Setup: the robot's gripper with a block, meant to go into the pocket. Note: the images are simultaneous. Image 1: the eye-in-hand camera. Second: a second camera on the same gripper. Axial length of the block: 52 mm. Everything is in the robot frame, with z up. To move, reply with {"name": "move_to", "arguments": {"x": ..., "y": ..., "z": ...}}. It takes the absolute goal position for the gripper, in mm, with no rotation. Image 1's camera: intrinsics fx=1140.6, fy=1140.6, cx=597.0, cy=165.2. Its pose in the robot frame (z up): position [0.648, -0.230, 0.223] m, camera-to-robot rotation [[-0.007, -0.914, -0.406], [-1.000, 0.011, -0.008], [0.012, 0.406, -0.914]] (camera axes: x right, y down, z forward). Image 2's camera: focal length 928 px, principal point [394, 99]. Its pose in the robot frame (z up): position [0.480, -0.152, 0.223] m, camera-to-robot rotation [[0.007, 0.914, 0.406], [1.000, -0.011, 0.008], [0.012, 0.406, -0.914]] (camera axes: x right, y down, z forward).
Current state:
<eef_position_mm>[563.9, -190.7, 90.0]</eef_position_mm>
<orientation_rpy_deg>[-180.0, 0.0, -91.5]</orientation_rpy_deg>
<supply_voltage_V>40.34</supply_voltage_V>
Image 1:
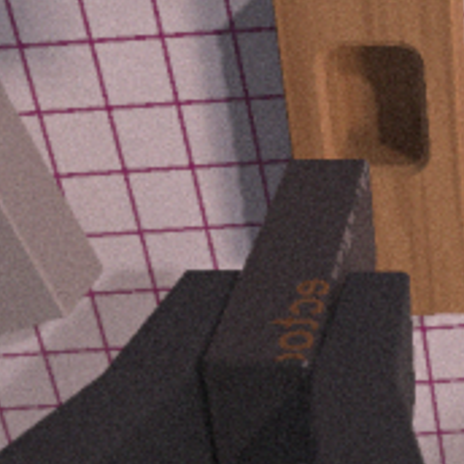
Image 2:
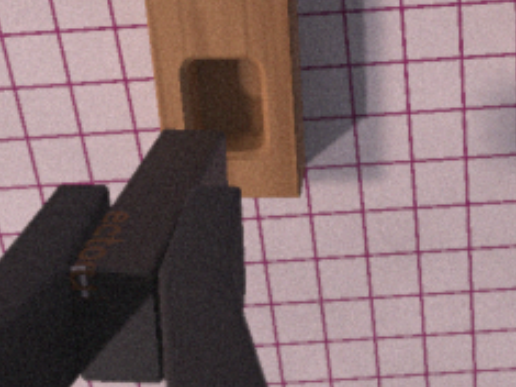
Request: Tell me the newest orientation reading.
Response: [-180.0, 0.0, -91.5]
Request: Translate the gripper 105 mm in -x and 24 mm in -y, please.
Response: {"name": "move_to", "arguments": {"x": 458.9, "y": -214.7, "z": 90.0}}
